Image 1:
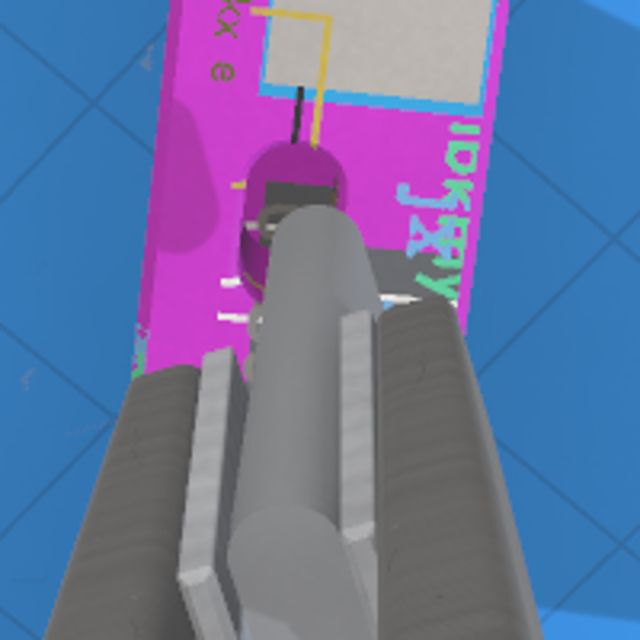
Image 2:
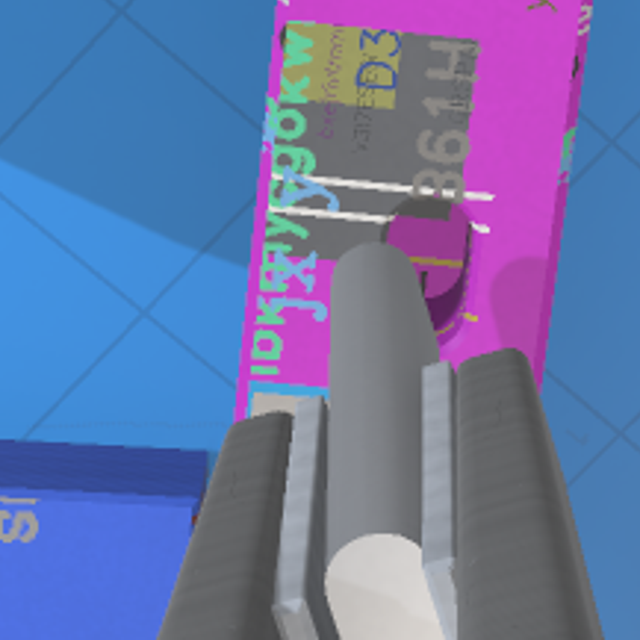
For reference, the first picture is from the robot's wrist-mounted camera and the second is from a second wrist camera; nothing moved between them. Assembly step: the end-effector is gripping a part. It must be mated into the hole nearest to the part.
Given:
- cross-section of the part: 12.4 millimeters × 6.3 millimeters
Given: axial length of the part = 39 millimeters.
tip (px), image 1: [329, 287]
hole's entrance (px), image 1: [288, 230]
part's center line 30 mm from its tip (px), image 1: [310, 519]
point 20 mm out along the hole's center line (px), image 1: [281, 364]
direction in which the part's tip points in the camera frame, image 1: [0.00, -0.20, 0.98]
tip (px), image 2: [385, 317]
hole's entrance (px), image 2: [426, 277]
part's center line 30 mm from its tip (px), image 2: [392, 541]
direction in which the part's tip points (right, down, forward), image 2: [-0.06, -0.23, 0.97]
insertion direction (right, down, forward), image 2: [-0.03, -0.21, 0.98]
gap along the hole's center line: 8.1 mm
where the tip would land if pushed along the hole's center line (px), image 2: [387, 271]
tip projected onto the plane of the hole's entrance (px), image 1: [330, 236]
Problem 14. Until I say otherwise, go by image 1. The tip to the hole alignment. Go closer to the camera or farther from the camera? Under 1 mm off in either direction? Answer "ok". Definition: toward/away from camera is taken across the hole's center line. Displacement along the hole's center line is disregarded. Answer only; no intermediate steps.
ok
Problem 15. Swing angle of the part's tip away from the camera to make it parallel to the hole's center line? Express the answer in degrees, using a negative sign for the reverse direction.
-1
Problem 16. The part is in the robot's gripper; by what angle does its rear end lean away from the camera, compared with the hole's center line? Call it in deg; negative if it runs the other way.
-1
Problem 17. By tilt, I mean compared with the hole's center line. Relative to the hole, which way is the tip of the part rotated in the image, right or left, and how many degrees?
Right, 2 degrees
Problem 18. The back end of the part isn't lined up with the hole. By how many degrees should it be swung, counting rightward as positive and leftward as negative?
+2°
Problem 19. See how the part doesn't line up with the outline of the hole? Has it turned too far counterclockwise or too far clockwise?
counterclockwise
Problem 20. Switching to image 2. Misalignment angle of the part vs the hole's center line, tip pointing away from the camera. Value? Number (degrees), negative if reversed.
-1
